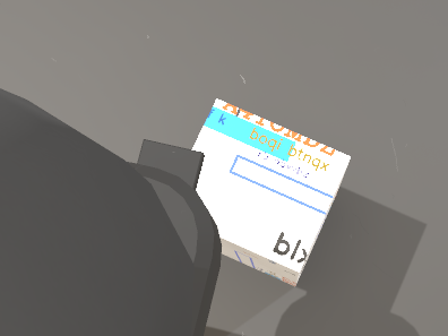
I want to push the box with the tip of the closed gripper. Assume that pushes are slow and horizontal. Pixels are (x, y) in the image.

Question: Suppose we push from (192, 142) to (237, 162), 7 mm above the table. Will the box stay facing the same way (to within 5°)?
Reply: No
